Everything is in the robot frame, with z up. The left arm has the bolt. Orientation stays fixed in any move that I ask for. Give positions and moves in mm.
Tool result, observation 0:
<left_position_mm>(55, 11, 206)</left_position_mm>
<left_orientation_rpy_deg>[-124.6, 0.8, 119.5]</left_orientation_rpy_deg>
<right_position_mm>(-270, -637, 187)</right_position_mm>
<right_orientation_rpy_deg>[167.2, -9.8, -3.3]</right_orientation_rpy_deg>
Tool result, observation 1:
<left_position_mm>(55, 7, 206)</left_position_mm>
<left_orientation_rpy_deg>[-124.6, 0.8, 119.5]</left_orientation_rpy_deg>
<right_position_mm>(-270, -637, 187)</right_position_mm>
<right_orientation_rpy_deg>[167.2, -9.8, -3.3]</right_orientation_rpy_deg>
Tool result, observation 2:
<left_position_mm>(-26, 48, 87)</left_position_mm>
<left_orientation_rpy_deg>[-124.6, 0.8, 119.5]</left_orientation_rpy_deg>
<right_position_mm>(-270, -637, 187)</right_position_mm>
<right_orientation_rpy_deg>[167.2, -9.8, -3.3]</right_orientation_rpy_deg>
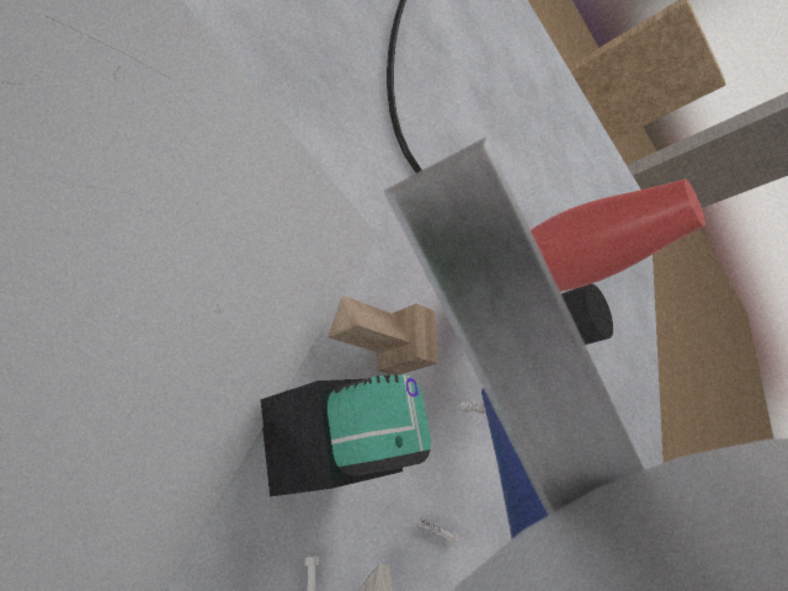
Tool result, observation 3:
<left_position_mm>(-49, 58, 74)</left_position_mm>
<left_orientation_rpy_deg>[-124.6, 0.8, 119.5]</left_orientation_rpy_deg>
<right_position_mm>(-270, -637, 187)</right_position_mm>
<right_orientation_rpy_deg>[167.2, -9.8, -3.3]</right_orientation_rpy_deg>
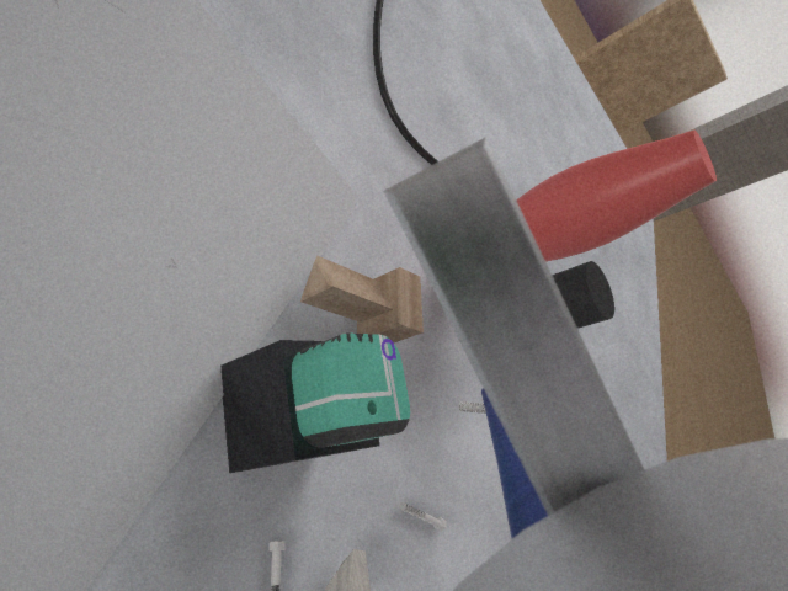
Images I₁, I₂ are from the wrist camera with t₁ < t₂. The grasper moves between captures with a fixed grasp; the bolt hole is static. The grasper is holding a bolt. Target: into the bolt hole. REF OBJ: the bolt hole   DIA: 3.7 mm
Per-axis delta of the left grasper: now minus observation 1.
(-104, 51, -132)
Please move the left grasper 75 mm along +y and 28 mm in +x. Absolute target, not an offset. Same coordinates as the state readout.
(-21, 133, 74)
